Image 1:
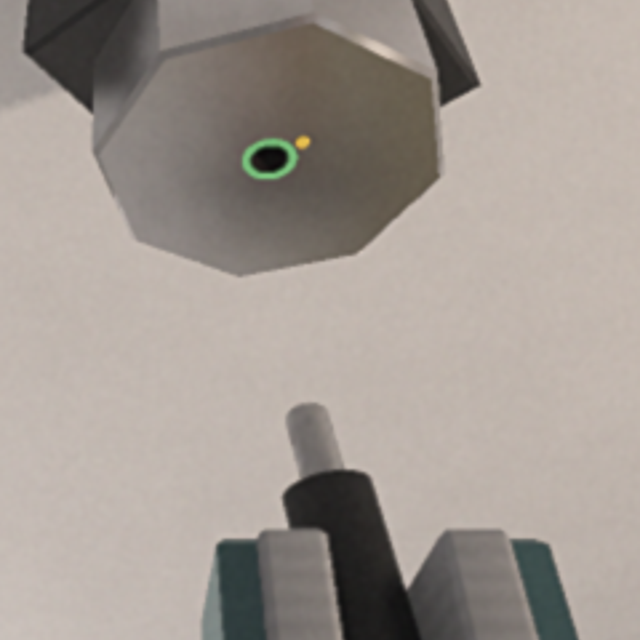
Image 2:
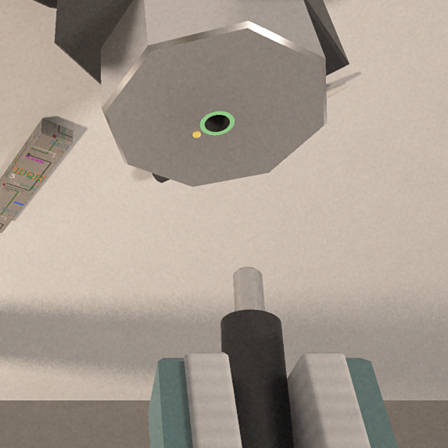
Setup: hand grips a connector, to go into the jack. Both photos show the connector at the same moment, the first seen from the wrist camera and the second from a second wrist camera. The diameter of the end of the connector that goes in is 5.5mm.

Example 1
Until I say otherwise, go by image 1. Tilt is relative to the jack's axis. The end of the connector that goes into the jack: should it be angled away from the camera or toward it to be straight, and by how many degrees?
Away from the camera, 2°
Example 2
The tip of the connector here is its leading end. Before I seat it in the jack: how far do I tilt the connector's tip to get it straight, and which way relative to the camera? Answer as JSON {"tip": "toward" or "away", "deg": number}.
{"tip": "away", "deg": 2}
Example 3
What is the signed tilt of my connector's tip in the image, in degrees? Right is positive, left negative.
-6°
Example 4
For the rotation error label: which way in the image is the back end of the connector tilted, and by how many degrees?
Right, 6°
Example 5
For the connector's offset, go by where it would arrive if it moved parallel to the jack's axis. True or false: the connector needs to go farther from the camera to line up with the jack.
False
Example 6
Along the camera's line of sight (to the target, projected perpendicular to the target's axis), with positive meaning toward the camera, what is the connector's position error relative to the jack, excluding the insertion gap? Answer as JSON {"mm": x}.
{"mm": -2.6}
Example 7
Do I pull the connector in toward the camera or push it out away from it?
Pull it in toward the camera, 2.6 mm.
